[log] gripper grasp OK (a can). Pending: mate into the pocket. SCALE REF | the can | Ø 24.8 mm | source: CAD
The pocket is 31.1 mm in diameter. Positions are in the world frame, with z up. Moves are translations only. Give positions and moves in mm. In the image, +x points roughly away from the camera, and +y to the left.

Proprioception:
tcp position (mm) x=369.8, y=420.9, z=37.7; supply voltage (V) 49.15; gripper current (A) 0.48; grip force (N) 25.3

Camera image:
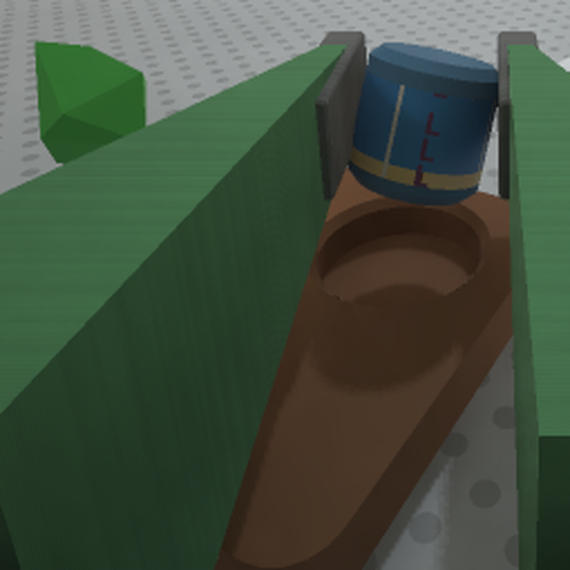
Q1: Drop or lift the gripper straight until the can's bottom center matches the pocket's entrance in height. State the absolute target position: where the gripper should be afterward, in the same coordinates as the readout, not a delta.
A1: x=369.8, y=420.9, z=26.1
